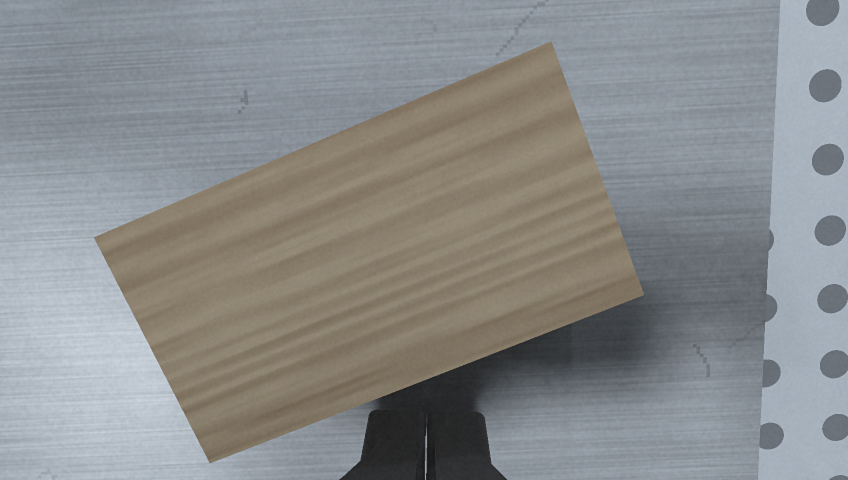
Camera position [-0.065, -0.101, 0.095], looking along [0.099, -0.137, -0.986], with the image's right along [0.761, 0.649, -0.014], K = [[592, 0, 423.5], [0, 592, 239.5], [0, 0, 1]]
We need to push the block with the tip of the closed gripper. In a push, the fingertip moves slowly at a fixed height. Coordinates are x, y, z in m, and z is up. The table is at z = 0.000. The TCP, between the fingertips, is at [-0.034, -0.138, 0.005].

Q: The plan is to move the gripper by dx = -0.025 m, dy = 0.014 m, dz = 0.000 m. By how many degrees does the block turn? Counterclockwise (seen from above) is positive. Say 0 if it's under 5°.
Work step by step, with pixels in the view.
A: The push goes from [426, 437] to [363, 274].
In the view, it goes mostly up.
The center of mass is at [382, 239]. Projected to the push's height, it's at [389, 226].
The push's line passes left of the center of mass.
Pushing up, left of the center of mass, turns it clockwise.
Answer: -24
